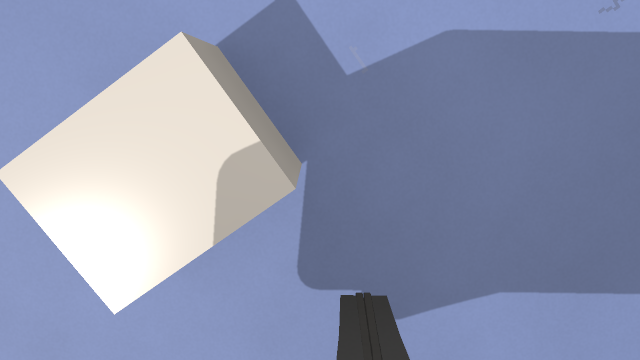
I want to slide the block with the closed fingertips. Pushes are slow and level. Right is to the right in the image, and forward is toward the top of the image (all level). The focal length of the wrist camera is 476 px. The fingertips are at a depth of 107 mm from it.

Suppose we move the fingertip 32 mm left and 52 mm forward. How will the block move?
It slides, and turns counterclockwise by about 60° (seen from above).

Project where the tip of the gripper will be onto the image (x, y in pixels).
[207, 87]

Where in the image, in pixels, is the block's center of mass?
[171, 167]

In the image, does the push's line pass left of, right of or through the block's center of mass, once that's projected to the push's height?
Right of it

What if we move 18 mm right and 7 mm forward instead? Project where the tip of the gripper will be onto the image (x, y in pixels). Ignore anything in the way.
[442, 291]
